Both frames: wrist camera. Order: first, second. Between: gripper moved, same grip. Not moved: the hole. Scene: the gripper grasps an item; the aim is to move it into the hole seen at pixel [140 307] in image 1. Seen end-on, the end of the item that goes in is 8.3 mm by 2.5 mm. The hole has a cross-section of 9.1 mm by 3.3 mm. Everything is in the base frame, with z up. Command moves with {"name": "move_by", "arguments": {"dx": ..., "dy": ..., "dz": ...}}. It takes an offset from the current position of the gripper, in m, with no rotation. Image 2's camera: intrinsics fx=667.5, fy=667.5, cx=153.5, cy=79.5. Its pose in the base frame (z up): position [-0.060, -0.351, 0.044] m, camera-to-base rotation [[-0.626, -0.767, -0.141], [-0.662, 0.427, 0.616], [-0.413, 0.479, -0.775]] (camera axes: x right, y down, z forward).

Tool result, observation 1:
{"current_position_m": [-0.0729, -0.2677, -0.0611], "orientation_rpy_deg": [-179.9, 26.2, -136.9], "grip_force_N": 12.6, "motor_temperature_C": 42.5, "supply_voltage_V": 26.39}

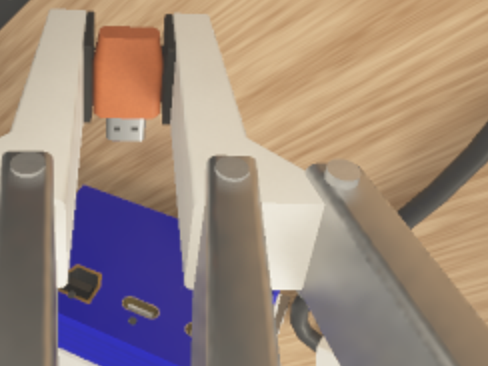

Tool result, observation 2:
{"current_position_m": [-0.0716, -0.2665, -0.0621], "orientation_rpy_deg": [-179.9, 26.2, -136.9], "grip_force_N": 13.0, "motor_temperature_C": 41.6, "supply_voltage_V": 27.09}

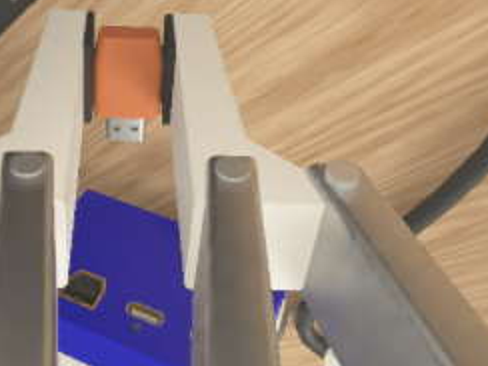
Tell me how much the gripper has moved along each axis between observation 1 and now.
[0.0013, 0.0012, -0.0010]
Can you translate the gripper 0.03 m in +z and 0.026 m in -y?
{"name": "move_by", "arguments": {"dx": 0.0000, "dy": -0.0260, "dz": 0.0300}}
